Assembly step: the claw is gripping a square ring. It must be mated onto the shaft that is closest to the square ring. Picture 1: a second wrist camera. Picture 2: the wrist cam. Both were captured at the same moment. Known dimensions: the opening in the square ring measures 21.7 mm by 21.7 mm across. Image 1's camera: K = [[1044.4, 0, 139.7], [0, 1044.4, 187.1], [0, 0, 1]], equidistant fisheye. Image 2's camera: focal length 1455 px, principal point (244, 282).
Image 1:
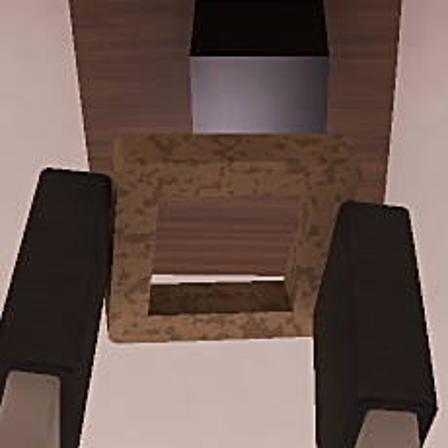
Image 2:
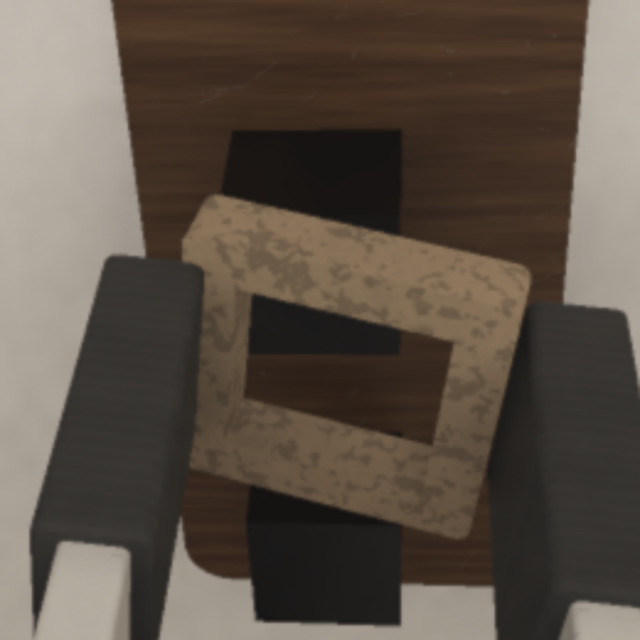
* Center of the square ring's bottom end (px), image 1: (222, 226)
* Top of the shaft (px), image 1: (259, 113)
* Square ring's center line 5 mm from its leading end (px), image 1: (228, 248)
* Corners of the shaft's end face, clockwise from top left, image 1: (189, 56), (329, 56), (324, 167), (194, 167)
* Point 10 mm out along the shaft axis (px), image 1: (259, 152)
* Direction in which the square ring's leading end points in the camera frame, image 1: [-0.10, -0.60, 0.79]
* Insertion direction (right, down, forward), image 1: [0.09, -0.63, 0.77]
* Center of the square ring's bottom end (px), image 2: (348, 350)
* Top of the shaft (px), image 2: (311, 287)
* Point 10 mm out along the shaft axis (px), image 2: (305, 342)
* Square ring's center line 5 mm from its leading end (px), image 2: (337, 381)
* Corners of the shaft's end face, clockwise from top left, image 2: (216, 214), (400, 215), (400, 355), (229, 353)
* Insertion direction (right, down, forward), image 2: [0.10, -0.61, 0.78]
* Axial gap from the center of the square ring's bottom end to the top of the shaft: 19.0 mm
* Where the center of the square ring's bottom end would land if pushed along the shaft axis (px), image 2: (355, 242)
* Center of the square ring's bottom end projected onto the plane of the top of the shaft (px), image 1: (226, 148)

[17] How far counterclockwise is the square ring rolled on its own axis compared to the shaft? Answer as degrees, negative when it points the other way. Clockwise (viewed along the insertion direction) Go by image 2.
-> -7.6

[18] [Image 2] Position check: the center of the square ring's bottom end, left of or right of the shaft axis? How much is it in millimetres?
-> Right, 4.7 mm

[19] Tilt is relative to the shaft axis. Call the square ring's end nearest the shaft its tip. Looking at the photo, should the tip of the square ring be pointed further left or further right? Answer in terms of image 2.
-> It should be pointed further left.

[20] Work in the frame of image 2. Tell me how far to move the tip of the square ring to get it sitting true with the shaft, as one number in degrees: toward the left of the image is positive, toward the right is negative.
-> 11.3°

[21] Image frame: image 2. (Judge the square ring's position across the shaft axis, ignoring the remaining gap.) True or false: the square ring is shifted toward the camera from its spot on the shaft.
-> True

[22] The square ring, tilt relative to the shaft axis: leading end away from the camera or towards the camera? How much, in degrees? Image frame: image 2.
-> Towards, 1.9 degrees

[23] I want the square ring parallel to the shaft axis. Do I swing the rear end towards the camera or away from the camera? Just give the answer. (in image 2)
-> Towards

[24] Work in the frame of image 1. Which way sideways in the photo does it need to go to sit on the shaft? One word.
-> right

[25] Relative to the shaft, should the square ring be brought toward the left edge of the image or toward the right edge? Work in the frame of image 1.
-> It should be brought toward the right edge.
